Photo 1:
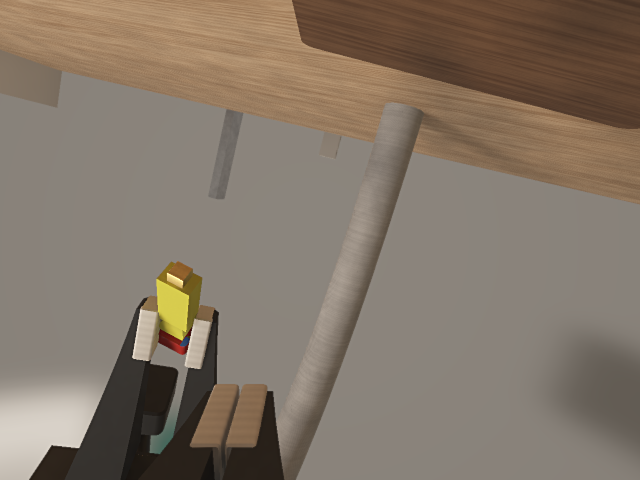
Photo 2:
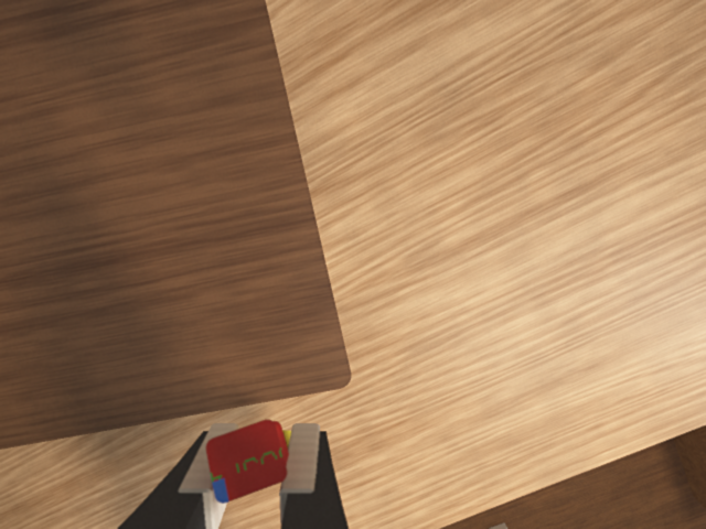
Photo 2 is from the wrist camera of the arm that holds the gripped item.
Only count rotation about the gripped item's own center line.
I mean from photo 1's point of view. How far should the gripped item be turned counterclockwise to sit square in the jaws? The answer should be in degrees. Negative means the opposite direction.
+19

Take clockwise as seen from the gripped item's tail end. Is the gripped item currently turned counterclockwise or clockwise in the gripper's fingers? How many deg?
Counterclockwise, 19 degrees

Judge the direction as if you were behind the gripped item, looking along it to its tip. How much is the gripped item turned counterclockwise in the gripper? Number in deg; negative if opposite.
+19
